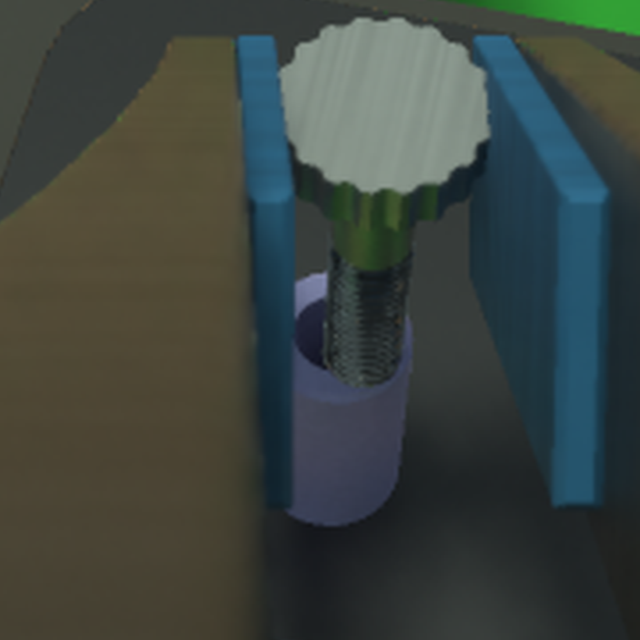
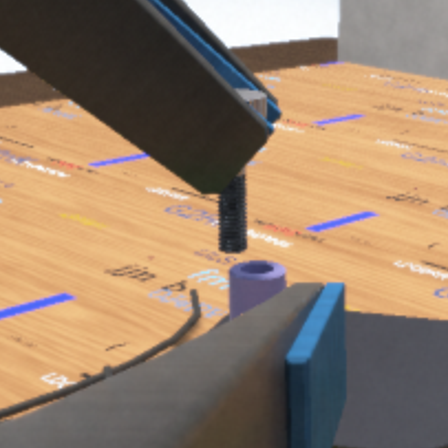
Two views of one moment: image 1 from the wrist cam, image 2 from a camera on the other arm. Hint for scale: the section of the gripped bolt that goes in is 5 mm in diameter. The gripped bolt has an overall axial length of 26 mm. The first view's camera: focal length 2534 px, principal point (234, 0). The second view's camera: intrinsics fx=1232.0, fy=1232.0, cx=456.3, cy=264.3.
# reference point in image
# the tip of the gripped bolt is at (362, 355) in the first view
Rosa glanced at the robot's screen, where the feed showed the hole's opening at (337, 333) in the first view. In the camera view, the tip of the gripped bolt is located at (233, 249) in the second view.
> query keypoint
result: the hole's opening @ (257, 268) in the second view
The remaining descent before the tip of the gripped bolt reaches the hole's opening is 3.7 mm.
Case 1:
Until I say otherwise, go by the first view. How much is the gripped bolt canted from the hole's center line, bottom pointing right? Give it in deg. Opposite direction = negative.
0.0
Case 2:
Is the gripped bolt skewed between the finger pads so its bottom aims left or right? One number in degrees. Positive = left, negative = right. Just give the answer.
0.0
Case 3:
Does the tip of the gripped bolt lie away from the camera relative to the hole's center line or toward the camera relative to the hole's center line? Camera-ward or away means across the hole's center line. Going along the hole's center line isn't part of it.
Toward
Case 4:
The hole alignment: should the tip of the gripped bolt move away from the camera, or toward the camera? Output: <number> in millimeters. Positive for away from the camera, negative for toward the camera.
3.7
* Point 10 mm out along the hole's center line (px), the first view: (343, 247)
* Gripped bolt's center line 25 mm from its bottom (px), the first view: (382, 117)
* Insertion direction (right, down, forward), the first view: [0.00, 0.63, 0.78]
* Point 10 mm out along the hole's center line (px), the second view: (256, 212)
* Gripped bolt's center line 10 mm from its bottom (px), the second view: (231, 192)
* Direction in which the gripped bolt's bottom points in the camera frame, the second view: [-0.04, 0.95, 0.31]
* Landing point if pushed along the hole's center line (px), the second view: (233, 270)
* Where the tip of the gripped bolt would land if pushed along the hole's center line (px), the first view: (359, 385)
